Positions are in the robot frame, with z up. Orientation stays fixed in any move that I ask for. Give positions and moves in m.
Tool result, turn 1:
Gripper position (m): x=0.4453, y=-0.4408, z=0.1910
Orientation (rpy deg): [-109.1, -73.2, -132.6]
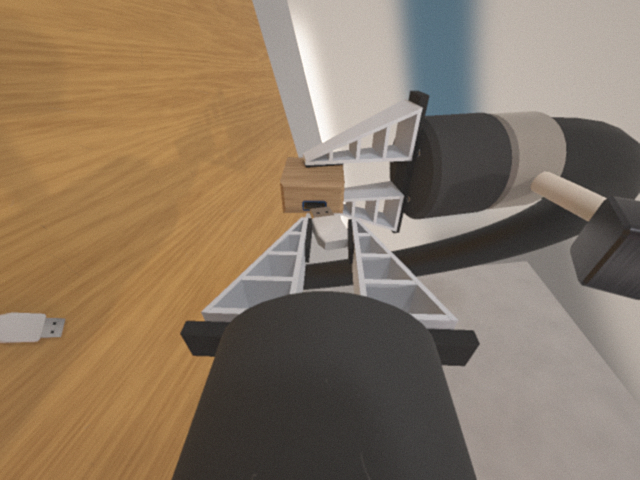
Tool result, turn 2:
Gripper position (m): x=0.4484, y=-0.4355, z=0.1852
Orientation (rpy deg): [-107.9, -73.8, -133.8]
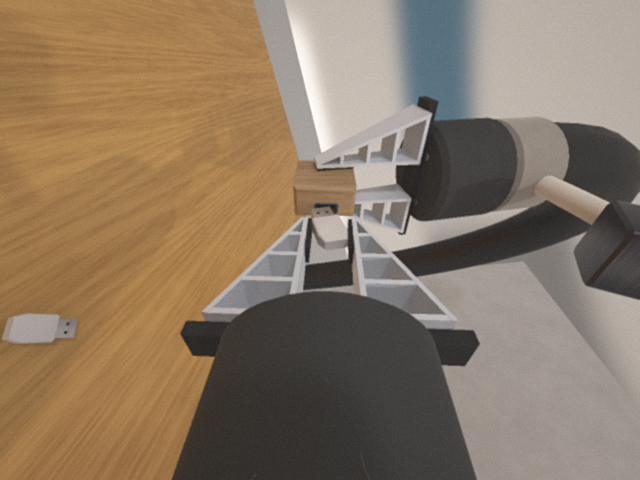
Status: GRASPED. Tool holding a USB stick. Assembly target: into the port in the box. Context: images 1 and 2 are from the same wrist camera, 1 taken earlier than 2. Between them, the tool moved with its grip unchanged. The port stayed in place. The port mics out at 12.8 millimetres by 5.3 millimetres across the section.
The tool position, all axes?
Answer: x=0.4484, y=-0.4355, z=0.1852
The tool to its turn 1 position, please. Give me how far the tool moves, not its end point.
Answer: x=-0.0031, y=-0.0053, z=0.0058
